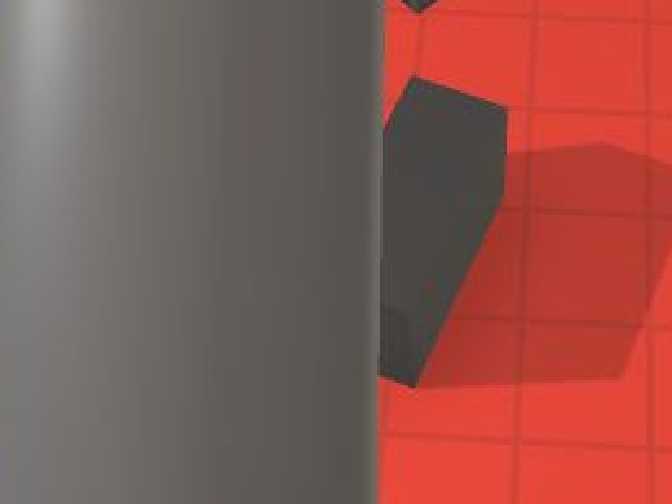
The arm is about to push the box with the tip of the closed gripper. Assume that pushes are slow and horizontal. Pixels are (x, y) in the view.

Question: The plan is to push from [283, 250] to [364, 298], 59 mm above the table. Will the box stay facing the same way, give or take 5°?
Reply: No.
